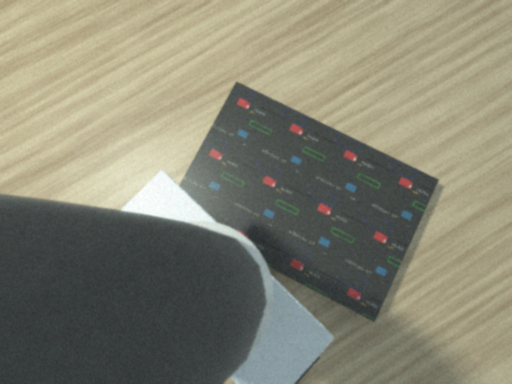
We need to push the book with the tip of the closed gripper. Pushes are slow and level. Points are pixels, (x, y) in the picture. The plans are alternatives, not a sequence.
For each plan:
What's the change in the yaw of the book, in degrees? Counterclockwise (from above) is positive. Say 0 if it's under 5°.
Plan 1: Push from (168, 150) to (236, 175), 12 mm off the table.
0
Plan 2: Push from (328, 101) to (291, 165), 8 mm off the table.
11
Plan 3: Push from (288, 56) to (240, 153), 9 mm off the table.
25
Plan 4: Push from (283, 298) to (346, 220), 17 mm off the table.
30
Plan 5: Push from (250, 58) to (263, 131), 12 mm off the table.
15
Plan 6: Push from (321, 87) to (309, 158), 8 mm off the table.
0
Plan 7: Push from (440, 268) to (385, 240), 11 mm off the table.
0
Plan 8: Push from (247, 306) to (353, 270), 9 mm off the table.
21
